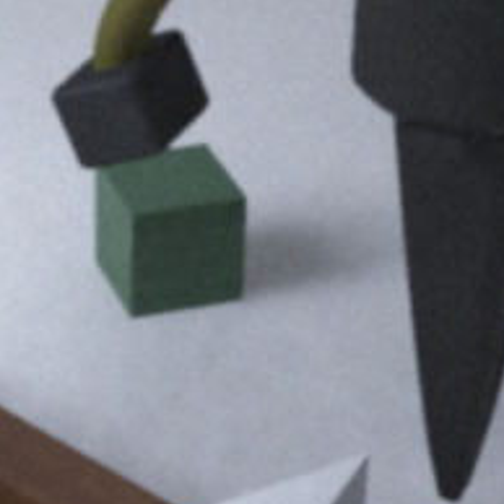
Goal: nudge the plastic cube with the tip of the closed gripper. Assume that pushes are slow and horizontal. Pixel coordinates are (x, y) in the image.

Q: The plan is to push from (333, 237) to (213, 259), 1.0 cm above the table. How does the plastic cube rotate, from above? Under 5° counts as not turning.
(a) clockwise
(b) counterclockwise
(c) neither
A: a
